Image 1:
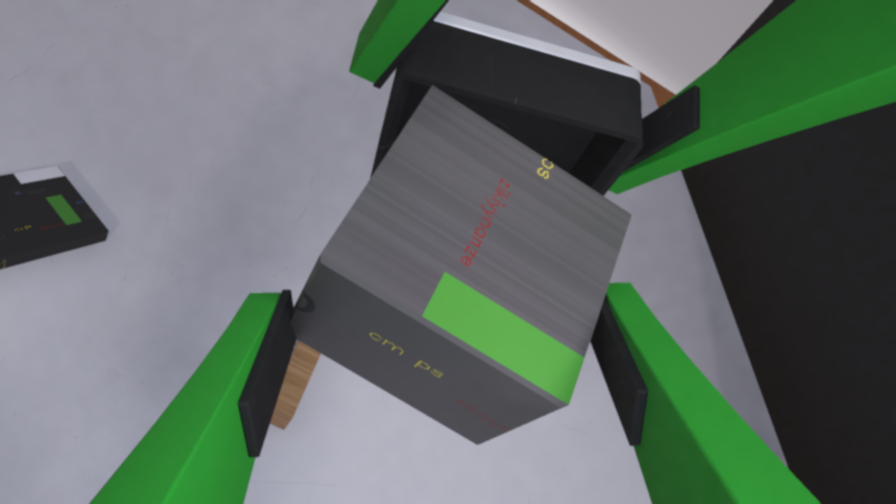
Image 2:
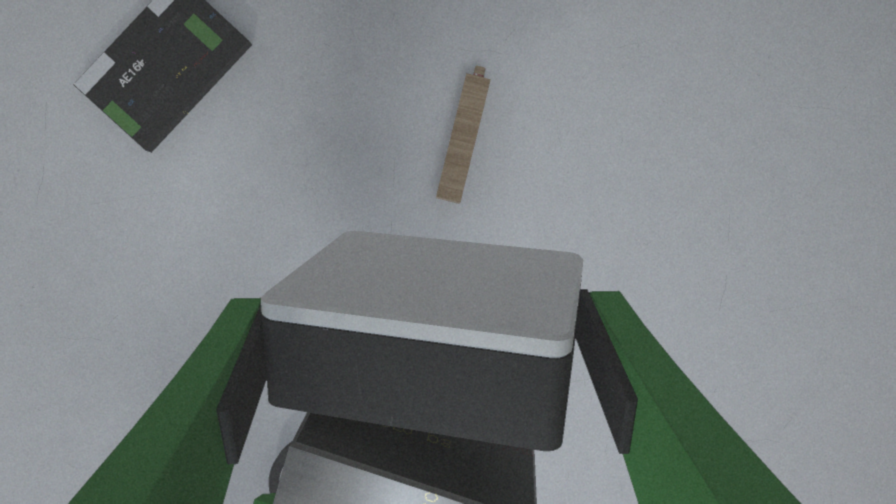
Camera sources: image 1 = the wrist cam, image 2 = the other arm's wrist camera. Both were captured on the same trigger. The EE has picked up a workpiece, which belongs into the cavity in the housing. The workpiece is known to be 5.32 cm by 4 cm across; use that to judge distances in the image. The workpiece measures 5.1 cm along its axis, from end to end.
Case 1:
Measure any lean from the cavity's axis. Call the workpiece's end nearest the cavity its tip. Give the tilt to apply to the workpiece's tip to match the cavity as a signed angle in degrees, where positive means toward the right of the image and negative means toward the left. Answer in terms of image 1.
-16°
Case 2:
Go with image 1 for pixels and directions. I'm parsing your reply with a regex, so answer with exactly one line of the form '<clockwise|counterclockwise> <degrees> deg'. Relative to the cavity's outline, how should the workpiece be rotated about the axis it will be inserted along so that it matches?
counterclockwise 8 deg
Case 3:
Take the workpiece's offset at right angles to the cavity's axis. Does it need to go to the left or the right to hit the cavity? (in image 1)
left
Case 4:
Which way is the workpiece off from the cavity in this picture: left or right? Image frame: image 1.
right
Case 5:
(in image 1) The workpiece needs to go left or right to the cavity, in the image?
Left
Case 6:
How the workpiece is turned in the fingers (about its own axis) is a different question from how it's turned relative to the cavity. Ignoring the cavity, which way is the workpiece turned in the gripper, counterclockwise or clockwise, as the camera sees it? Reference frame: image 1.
It's turned clockwise in the gripper.
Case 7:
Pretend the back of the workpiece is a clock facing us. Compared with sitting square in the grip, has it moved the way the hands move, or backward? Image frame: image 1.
It has moved the way the hands move, 24°.
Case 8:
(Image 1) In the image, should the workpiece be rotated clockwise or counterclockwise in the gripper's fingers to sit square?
counterclockwise
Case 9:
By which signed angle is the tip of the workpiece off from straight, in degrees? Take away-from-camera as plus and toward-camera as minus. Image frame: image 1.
+5°
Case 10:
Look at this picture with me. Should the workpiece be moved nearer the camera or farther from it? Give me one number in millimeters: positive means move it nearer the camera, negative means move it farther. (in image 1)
-5.0 mm
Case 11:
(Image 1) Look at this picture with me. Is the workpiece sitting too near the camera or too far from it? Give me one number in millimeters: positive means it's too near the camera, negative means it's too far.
+5.0 mm
